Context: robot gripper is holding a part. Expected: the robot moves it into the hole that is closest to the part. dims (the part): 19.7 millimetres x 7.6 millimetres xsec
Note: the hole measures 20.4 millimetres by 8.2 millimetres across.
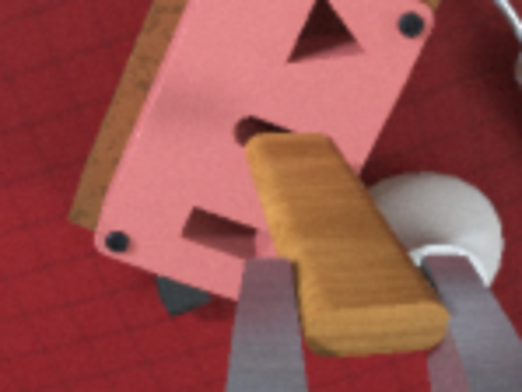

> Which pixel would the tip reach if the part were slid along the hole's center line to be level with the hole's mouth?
(282, 120)
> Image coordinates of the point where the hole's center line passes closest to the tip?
(281, 173)
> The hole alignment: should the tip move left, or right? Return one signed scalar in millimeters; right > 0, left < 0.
-3.2
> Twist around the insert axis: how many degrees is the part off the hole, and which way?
21°, counterclockwise
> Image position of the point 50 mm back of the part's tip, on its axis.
(341, 254)
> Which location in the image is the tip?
(290, 150)
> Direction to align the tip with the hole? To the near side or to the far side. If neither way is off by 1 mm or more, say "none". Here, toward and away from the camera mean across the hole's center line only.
far side
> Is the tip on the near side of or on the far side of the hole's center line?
near side
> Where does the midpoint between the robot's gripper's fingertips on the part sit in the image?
(354, 266)
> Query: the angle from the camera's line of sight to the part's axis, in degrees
22°
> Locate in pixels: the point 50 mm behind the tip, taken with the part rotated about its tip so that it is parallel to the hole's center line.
(323, 275)
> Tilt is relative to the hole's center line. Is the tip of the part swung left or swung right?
It's swung left.
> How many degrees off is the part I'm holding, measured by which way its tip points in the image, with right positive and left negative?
-4°
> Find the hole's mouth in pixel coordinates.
(274, 141)
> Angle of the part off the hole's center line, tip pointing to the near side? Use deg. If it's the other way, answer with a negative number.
-3
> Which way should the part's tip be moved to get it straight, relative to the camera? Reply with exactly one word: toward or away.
toward
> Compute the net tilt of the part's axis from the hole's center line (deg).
5°
